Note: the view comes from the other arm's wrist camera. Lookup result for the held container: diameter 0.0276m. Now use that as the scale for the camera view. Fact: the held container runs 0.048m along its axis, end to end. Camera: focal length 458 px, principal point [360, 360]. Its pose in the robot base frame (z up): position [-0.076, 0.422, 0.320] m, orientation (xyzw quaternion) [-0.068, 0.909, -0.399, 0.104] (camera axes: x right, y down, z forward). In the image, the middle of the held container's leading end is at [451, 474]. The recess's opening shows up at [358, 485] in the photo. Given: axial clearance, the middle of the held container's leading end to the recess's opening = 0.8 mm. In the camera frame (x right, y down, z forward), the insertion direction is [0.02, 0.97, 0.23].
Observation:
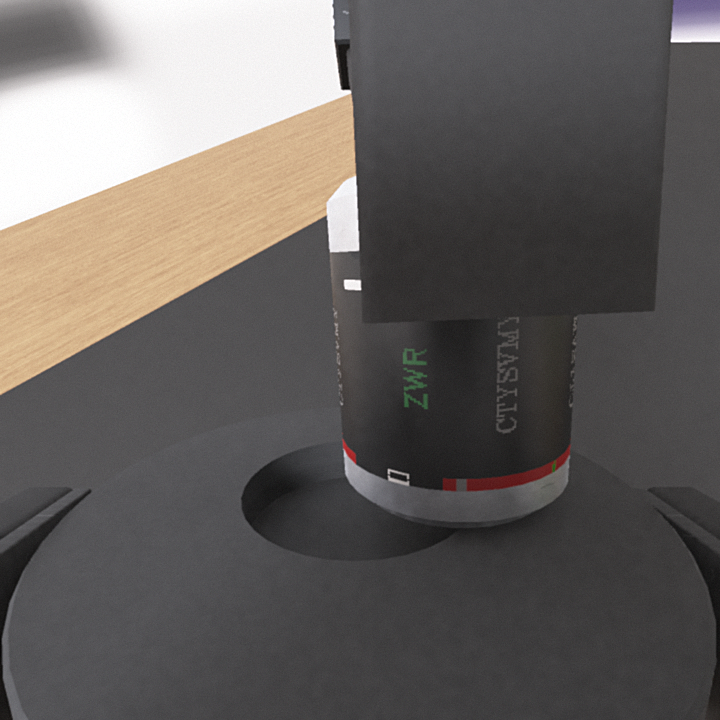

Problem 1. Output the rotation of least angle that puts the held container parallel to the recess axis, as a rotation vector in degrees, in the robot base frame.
[1, -2, -1]
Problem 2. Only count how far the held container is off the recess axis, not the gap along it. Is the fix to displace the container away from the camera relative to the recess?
No
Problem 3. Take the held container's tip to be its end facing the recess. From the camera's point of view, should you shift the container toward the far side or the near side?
The near side
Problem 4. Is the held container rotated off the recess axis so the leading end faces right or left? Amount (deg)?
2° right
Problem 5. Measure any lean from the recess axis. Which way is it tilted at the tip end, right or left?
right
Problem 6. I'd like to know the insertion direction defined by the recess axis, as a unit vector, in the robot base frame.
[0.00, 0.49, -0.87]
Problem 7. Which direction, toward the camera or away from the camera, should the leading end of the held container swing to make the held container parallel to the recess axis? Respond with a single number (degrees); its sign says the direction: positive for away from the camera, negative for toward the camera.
0
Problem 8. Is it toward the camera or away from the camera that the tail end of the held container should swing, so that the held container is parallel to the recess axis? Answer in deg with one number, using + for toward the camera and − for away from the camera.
0
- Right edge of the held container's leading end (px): [545, 474]
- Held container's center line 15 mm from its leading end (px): [450, 362]
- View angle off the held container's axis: 62°
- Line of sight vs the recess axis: 61°
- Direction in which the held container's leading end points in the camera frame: [0.06, 0.97, 0.23]
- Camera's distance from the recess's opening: 6.1 cm
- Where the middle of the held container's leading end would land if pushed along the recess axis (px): [451, 480]
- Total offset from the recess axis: 12 mm
